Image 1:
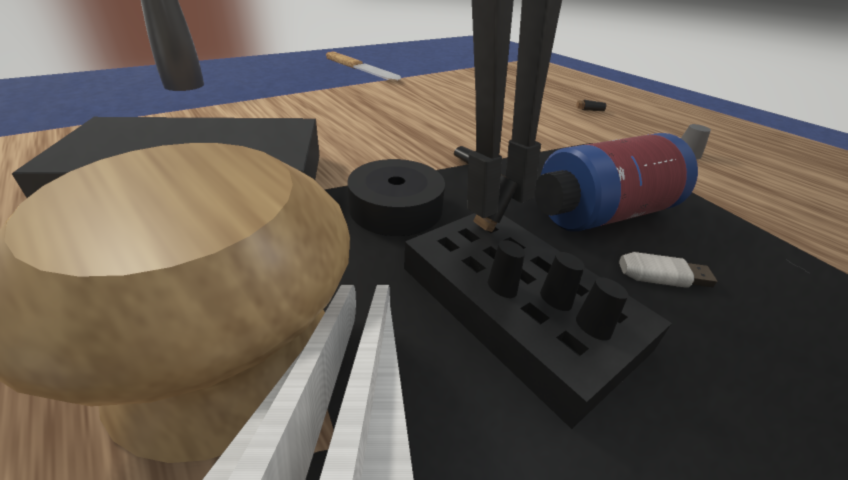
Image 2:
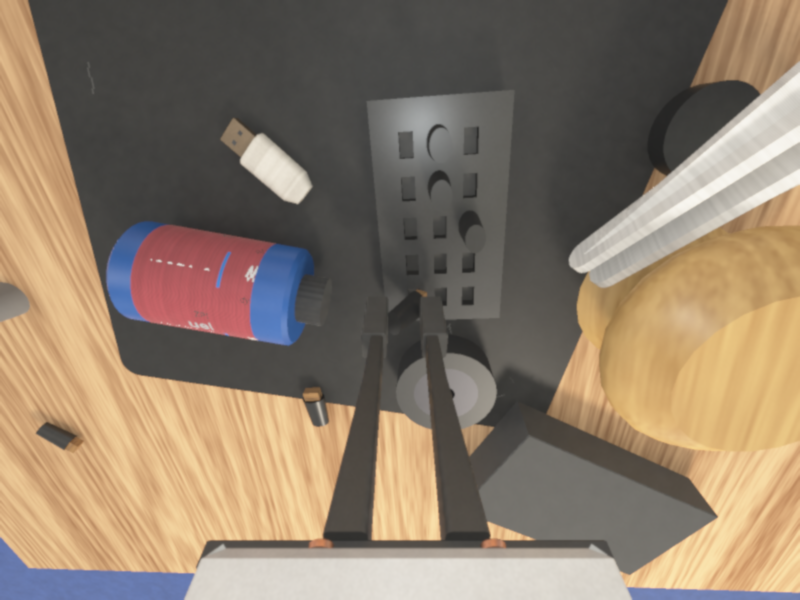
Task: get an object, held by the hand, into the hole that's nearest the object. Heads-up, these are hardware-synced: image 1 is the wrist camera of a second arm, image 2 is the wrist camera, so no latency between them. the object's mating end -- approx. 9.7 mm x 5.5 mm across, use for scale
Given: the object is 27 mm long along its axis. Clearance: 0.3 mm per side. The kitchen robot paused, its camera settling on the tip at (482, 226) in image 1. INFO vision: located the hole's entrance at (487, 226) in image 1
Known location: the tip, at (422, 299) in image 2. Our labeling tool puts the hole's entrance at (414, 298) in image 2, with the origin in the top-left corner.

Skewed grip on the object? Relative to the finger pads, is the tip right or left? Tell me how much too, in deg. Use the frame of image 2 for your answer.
32° right
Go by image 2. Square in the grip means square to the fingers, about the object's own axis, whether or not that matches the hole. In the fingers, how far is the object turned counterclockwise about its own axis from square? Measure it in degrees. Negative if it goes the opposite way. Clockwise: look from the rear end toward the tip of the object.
+1
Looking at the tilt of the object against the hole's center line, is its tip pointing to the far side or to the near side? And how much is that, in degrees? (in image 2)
2° to the near side
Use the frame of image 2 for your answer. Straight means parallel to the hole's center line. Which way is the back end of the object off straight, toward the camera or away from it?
Away from the camera, by 2°.
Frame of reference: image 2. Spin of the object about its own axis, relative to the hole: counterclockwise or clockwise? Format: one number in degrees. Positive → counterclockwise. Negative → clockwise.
-4
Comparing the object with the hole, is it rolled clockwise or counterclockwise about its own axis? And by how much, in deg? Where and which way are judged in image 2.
4° clockwise
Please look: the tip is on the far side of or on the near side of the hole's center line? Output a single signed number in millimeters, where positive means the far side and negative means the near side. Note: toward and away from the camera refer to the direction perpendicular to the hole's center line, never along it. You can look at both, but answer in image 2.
-0.2
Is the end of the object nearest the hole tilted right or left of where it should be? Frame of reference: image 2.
right
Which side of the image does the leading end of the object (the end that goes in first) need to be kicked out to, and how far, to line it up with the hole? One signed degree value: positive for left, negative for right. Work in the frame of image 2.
29°
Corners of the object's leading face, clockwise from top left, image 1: (473, 221), (479, 223), (491, 231), (485, 230)
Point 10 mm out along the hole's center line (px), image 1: (490, 210)
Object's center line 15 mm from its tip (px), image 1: (496, 200)
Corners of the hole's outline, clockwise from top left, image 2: (407, 288), (419, 288), (420, 307), (408, 307)
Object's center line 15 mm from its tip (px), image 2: (407, 311)
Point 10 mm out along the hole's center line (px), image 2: (413, 307)
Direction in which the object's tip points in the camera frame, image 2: [0.53, -0.41, 0.74]
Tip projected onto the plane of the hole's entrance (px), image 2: (422, 297)
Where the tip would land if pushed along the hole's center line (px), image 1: (482, 229)
